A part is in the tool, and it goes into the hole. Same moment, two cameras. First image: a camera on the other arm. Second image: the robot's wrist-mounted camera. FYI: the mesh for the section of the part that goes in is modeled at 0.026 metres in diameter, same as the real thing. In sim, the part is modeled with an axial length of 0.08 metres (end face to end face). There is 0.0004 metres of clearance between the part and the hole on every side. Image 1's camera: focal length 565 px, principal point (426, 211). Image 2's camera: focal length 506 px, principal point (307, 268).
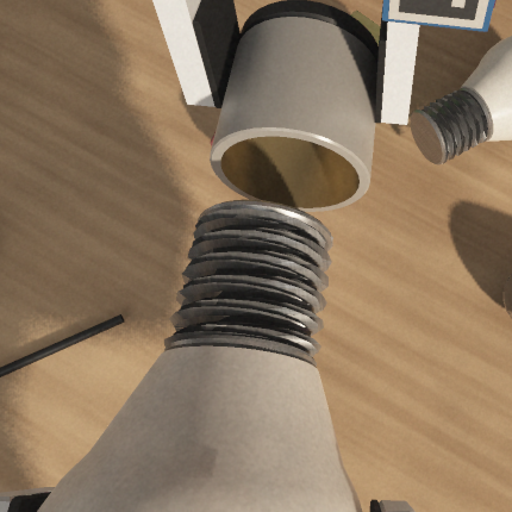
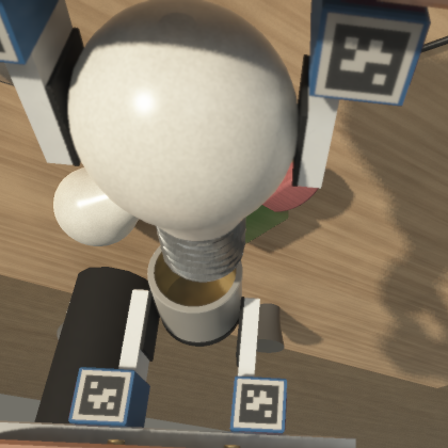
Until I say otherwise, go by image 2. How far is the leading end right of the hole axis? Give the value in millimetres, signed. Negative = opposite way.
+3.7
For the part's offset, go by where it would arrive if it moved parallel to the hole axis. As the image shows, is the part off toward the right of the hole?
Yes
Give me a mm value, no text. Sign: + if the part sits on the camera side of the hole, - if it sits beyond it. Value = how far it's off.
-1.6
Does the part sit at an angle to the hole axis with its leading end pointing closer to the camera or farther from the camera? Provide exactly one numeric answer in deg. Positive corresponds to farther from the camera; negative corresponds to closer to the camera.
+0.9
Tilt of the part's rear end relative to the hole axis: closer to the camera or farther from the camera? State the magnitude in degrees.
Closer, 0.9 degrees
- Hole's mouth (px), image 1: (291, 176)
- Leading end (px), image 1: (267, 230)
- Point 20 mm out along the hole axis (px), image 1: (275, 270)
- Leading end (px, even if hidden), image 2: (204, 247)
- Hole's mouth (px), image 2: (195, 269)
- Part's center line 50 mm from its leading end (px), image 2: (191, 138)
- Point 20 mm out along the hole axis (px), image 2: (190, 238)
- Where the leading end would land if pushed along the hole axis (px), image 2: (206, 264)
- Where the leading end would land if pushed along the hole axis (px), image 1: (276, 180)
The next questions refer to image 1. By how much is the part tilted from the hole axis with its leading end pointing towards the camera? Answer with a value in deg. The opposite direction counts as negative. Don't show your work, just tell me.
-0.8
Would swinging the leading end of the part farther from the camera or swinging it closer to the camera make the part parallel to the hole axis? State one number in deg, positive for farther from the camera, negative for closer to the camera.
-0.8
